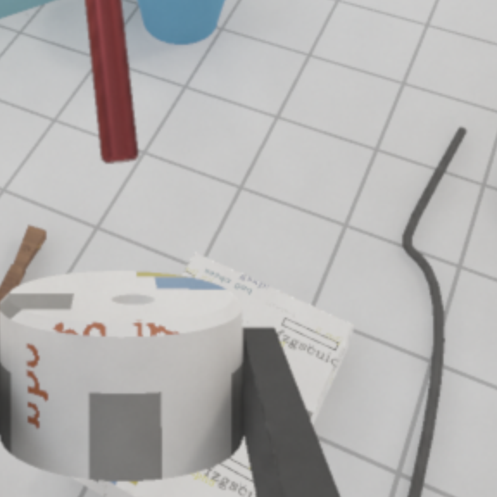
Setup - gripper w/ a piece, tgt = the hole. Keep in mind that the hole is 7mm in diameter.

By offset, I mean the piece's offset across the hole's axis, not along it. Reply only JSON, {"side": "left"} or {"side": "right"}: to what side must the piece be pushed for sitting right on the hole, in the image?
{"side": "right"}
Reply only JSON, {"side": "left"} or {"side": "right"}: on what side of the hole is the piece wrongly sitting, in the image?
{"side": "left"}
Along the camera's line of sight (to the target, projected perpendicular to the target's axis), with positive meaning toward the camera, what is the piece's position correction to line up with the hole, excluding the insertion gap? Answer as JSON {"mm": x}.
{"mm": 15.5}
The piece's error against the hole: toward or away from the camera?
Away
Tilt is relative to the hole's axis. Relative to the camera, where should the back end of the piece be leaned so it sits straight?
Toward the camera
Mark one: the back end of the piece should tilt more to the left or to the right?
right
